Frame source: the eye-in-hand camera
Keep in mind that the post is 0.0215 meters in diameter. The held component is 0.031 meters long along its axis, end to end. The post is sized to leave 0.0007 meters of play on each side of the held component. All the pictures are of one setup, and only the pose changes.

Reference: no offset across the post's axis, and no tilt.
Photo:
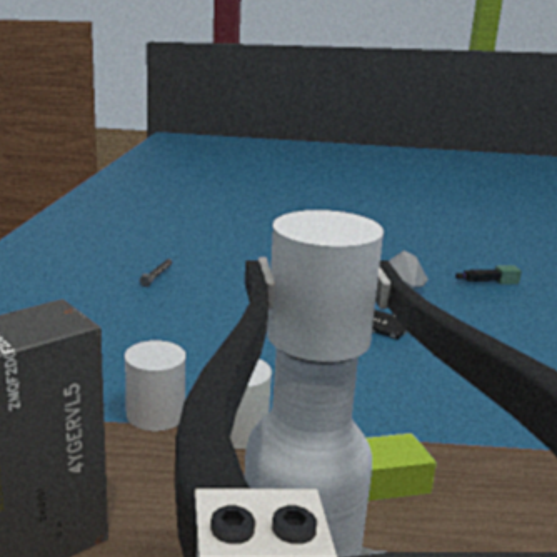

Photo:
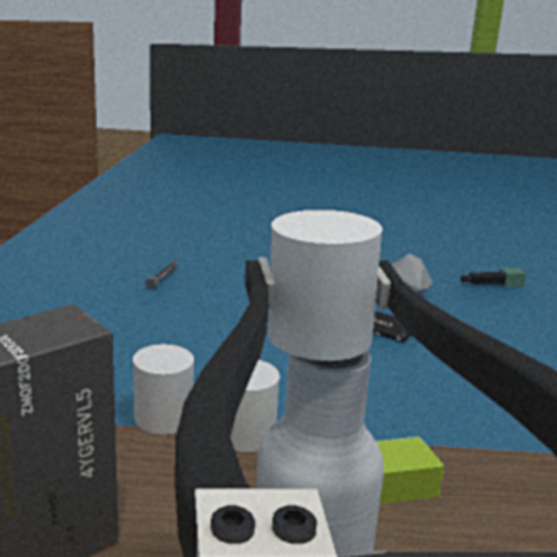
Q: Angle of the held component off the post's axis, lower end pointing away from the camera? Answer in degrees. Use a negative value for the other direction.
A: -0.9

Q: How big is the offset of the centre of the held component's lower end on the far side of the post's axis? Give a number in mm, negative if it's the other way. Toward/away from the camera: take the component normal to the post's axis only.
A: -1.6

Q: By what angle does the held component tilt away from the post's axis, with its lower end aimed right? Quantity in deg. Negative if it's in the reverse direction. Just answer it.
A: +1.4
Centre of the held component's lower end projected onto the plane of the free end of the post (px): (318, 353)

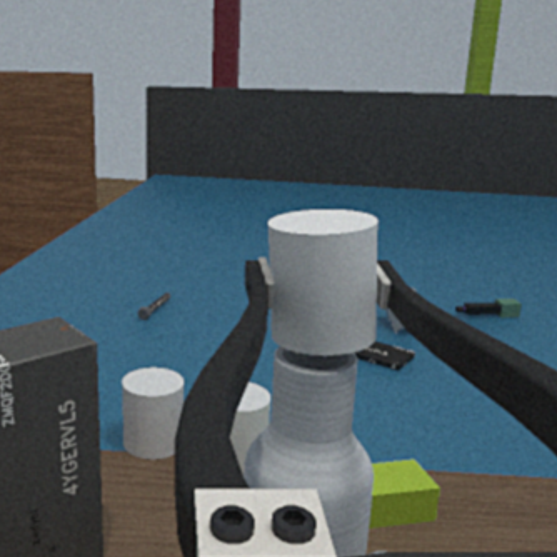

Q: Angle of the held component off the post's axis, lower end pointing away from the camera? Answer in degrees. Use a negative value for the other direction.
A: -1.2

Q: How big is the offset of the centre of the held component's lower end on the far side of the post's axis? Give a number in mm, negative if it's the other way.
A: +1.8

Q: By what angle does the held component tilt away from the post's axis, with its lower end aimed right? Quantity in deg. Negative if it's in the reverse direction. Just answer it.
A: +4.2
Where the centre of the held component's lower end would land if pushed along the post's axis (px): (321, 352)

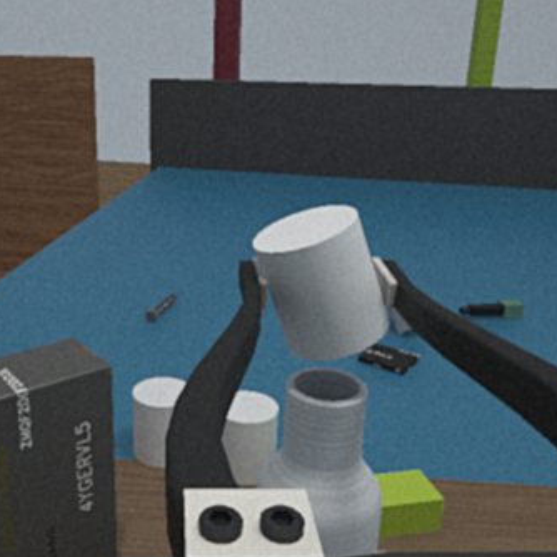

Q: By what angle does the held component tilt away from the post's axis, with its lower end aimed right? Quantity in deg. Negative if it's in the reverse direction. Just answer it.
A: +19.6
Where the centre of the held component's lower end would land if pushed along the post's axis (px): (333, 385)

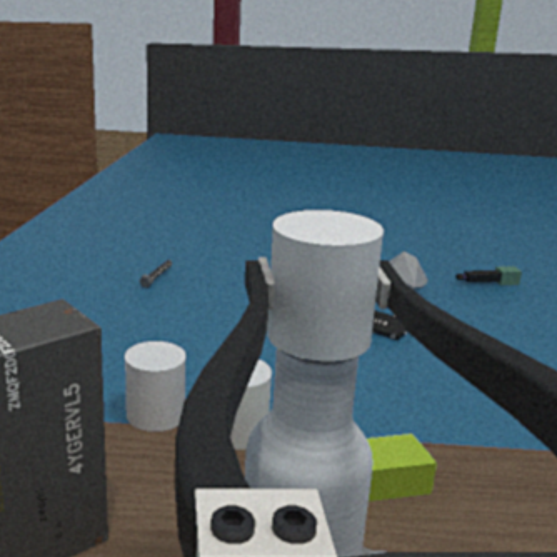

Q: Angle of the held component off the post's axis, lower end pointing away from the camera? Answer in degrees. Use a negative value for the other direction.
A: -0.3

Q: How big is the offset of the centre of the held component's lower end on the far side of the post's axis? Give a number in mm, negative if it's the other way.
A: 0.0

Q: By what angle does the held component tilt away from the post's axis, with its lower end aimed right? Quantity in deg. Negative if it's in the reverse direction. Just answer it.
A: +0.2
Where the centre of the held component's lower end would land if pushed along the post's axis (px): (317, 345)

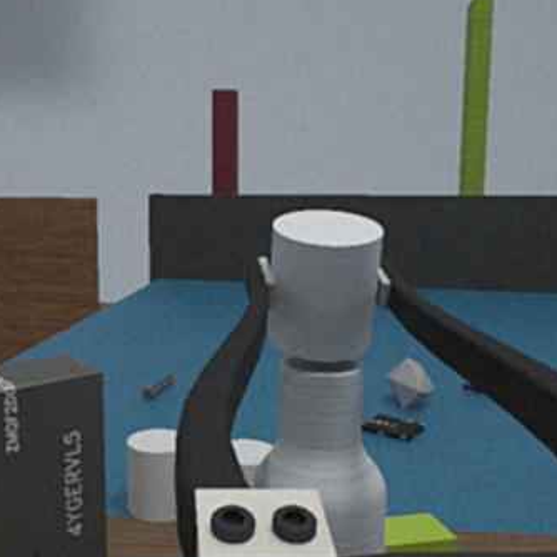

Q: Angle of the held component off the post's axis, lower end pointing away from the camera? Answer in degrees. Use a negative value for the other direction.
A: +13.2

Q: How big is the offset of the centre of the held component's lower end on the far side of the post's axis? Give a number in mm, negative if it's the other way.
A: +1.7

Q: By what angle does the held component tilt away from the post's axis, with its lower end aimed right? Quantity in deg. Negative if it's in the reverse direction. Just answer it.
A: -3.4
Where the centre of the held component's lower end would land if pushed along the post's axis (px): (317, 360)

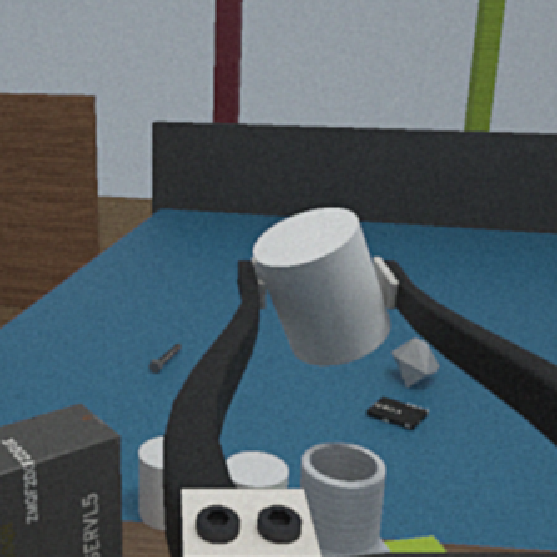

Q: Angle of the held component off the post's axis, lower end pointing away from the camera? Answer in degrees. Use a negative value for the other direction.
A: +15.1

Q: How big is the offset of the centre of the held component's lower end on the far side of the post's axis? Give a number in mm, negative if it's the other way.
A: +11.7

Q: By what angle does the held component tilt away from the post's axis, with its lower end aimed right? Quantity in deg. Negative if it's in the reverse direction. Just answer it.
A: +19.4
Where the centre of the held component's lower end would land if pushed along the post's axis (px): (332, 439)

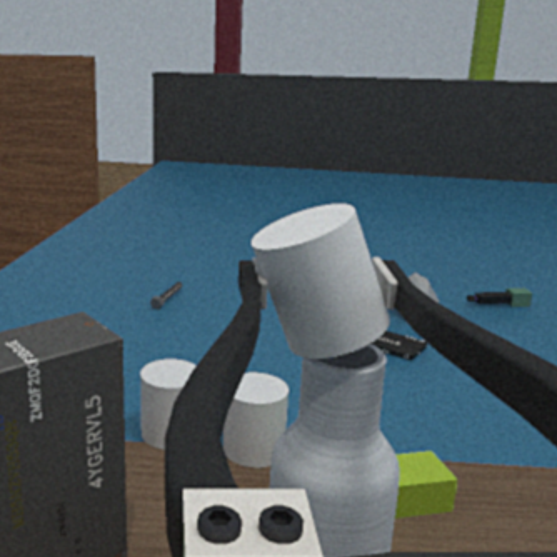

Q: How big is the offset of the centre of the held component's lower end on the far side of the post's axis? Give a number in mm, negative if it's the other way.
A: -0.7

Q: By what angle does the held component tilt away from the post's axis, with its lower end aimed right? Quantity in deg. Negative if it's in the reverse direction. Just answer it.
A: +21.1
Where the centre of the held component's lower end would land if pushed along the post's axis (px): (337, 353)
